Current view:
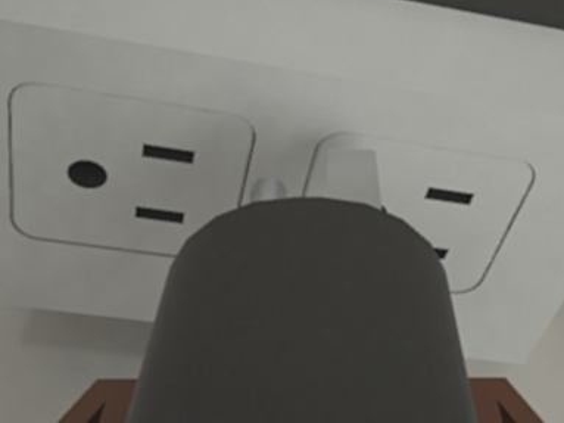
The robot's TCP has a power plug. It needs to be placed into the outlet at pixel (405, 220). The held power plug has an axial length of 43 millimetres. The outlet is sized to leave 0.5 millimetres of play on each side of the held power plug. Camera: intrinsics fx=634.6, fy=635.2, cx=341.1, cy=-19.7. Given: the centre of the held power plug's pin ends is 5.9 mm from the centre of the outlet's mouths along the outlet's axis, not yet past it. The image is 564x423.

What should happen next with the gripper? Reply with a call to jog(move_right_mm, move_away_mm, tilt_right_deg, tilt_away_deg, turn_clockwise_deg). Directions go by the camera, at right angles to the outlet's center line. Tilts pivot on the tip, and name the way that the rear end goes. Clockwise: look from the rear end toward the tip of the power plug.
jog(13.3, 14.2, 0, 6, 11)
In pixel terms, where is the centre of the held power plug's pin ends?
[311, 189]
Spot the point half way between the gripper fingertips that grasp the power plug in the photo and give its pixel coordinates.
[303, 398]
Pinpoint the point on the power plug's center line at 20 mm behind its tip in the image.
[307, 318]
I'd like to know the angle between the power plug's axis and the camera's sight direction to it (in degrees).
41
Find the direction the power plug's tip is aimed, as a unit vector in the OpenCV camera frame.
[-0.02, -0.39, 0.92]
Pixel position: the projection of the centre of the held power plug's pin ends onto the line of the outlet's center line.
[410, 252]
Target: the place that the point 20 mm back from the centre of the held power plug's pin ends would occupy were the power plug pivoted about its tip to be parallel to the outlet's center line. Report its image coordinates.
[309, 330]
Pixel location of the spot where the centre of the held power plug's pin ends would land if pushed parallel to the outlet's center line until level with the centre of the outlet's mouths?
[312, 158]
